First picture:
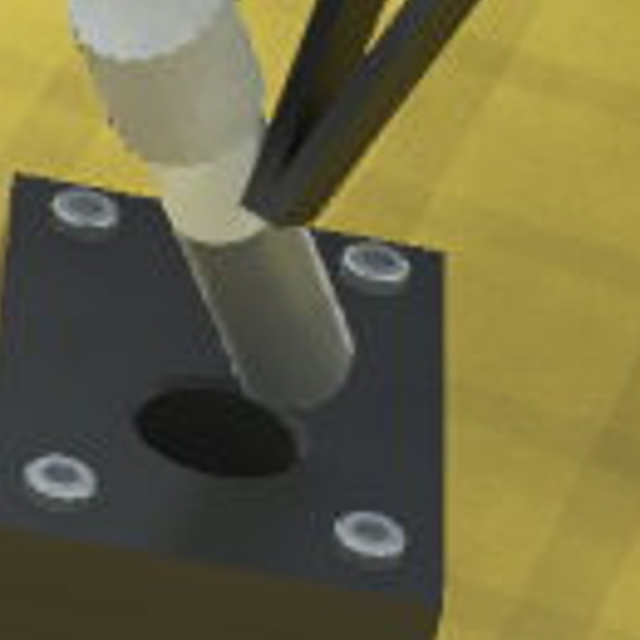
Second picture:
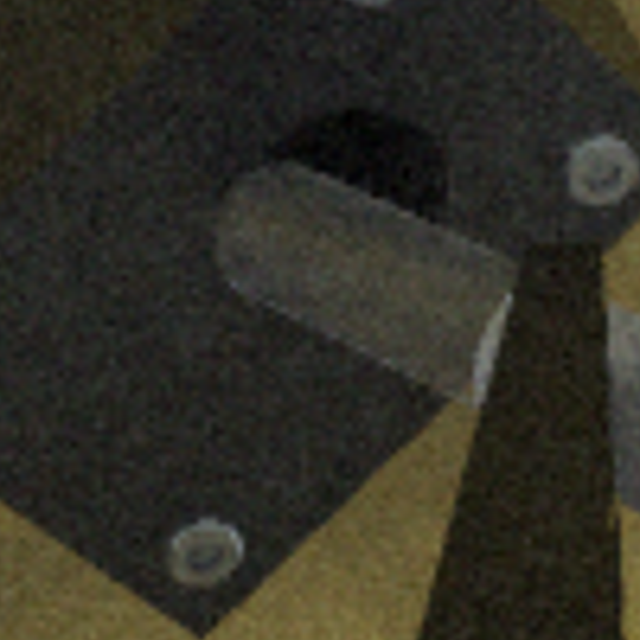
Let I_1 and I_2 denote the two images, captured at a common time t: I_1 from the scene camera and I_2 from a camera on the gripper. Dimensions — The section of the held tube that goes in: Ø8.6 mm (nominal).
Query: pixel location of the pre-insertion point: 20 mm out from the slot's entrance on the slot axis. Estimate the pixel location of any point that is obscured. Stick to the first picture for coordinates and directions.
(274, 190)

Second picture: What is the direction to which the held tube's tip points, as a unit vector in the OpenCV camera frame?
[-0.79, -0.23, 0.57]

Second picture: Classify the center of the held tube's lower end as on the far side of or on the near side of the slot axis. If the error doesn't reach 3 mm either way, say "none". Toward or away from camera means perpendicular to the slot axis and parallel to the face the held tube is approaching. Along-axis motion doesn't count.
none

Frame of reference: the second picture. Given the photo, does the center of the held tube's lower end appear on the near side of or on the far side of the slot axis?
near side

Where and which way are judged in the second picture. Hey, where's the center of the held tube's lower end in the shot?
(261, 223)

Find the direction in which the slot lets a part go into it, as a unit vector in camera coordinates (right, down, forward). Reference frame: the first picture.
[-0.17, 0.83, 0.53]

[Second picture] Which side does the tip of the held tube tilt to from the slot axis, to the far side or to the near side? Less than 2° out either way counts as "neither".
near side

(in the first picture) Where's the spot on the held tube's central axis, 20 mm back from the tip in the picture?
(234, 211)

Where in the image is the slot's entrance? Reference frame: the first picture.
(218, 426)

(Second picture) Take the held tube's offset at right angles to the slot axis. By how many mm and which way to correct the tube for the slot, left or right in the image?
5.8 mm right

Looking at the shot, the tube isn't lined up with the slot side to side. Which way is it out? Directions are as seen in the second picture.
Left

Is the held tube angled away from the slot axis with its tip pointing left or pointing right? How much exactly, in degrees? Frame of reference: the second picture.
33° left

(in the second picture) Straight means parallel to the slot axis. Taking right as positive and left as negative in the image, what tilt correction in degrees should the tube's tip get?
33°

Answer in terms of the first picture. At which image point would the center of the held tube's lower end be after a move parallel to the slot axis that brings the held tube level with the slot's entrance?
(286, 409)

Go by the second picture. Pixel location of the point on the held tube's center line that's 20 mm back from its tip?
(493, 333)

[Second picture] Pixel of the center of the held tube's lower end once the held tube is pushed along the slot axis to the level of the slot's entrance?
(253, 195)

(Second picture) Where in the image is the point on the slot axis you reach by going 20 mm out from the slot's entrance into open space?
(404, 356)

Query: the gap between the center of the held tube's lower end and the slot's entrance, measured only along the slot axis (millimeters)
3.9

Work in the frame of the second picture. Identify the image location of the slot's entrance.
(349, 196)

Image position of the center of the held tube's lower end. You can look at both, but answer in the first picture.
(297, 364)

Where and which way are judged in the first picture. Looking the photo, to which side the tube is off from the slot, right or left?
Right

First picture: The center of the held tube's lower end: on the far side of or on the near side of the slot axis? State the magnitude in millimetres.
4.3 mm to the far side

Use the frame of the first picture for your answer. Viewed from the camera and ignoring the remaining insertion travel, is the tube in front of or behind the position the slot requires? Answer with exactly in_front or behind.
behind
